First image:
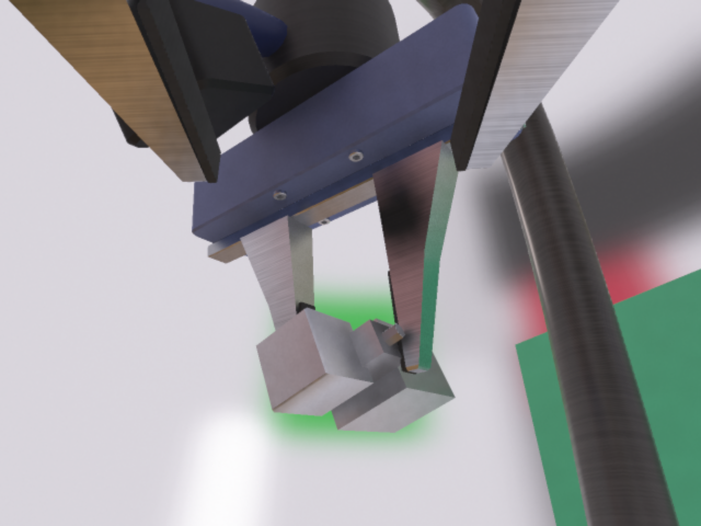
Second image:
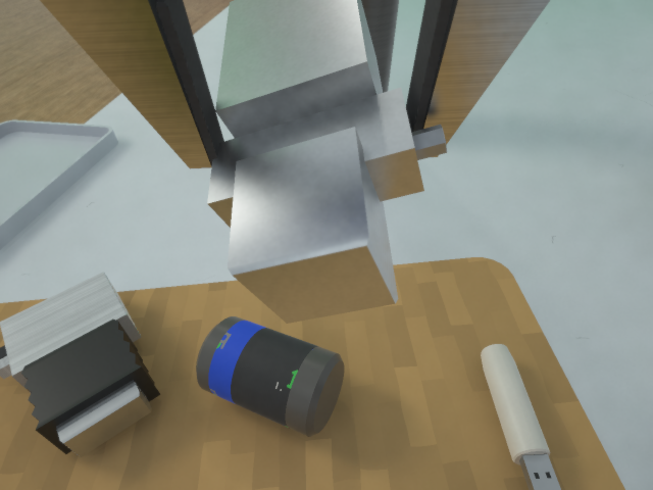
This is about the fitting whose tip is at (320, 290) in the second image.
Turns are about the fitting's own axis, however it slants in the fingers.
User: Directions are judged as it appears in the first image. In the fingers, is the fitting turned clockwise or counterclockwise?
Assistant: counterclockwise

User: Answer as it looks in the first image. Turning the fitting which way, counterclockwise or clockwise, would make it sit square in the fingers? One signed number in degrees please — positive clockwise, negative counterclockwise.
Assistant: 18

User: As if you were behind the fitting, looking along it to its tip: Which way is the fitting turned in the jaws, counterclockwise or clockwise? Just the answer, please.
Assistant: clockwise

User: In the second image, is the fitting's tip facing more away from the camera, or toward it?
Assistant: toward

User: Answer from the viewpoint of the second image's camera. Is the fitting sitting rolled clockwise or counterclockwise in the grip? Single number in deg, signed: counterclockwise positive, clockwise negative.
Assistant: 18
